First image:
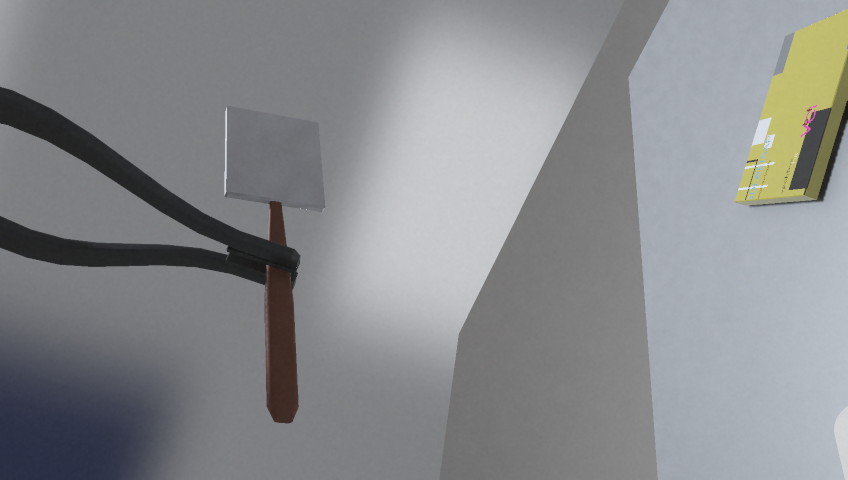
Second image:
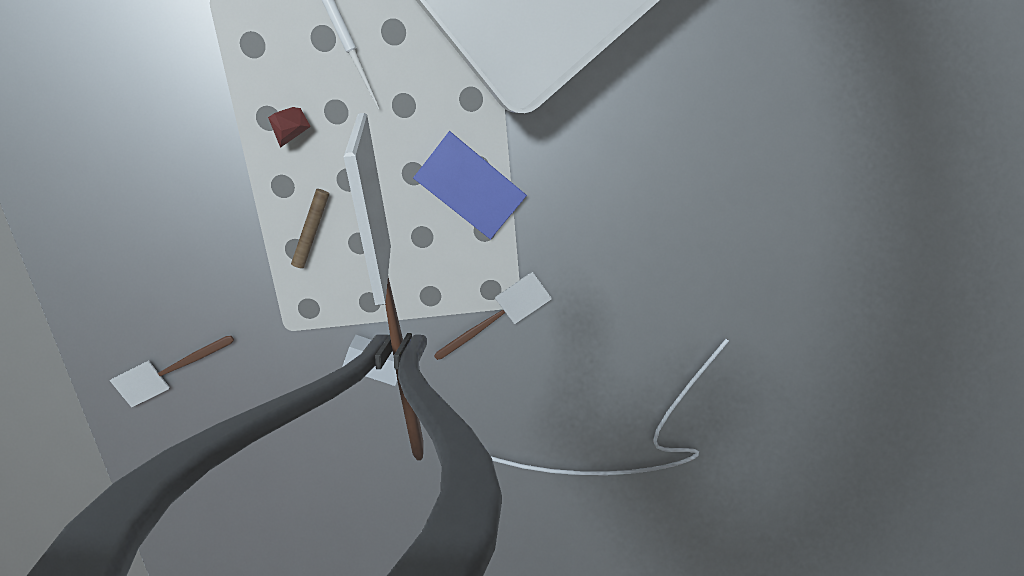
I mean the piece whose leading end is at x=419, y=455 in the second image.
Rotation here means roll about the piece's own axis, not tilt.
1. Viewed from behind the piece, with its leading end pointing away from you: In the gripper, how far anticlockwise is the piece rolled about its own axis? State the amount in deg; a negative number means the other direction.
8

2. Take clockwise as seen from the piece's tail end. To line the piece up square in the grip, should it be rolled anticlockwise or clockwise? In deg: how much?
Clockwise, 8°

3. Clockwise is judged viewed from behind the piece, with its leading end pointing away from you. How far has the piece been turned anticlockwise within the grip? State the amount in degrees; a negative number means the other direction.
8

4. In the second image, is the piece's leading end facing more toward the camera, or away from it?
Away
